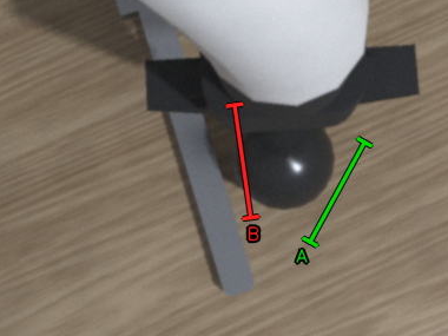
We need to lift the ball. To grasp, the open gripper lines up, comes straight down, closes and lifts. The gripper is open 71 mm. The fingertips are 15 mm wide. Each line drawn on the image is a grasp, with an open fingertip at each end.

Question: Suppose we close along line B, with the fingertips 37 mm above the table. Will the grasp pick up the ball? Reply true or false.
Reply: false
